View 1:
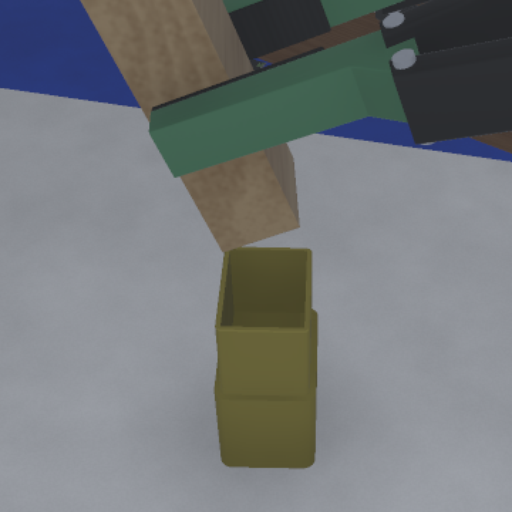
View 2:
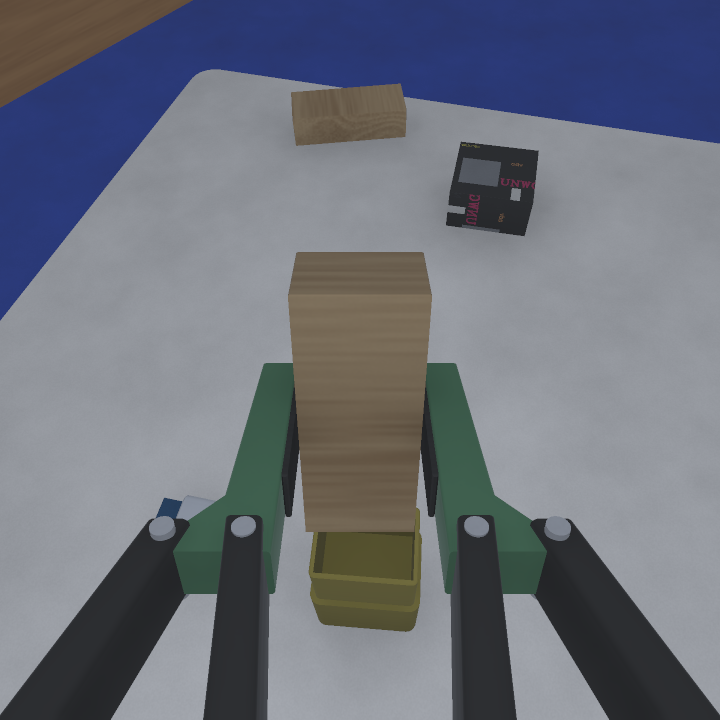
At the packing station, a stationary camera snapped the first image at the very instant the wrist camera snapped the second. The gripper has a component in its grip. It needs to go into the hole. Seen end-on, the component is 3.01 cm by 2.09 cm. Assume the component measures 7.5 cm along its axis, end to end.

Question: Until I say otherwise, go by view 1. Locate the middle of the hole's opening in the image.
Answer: (265, 286)

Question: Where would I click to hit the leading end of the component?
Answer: (259, 204)

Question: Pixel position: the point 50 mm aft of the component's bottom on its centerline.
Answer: (176, 39)

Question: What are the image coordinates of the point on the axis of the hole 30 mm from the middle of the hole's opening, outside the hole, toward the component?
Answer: (262, 203)

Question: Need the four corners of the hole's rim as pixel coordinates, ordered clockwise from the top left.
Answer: (229, 249), (307, 250), (304, 327), (220, 326)

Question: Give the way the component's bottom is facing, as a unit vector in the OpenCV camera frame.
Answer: [0.33, 0.65, 0.69]

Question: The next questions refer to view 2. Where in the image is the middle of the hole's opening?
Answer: (365, 540)

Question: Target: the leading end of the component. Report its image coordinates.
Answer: (359, 504)

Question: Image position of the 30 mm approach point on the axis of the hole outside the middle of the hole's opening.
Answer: (363, 507)

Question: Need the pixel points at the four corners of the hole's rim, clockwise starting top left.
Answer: (321, 504), (415, 511), (413, 580), (313, 572)

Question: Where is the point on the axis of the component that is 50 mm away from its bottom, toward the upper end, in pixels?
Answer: (359, 364)

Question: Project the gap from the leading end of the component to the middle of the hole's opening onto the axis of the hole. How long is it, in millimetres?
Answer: 30.6 mm

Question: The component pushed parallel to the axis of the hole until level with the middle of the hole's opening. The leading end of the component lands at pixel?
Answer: (362, 538)

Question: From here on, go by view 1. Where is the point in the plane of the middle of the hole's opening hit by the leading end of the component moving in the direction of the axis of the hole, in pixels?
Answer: (263, 289)

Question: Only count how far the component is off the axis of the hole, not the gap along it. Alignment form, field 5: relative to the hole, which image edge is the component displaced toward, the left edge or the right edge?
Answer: Left edge

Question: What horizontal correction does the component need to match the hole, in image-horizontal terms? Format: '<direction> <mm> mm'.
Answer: right 0.7 mm

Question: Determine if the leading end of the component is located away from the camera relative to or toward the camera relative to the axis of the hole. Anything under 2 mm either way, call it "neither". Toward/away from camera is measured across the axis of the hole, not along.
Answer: neither

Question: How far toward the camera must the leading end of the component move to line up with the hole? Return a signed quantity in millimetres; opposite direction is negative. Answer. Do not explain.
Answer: -1.1

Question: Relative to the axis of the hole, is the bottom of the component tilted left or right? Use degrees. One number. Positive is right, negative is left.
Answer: 20

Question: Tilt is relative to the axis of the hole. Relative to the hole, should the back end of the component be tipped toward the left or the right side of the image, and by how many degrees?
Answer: Toward the right side, 20 degrees

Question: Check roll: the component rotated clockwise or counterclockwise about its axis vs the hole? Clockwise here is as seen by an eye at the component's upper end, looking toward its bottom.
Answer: Counterclockwise

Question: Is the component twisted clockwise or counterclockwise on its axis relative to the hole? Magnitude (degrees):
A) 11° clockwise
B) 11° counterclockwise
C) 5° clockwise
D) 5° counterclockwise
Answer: D

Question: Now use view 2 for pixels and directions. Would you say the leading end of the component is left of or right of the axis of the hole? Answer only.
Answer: Left
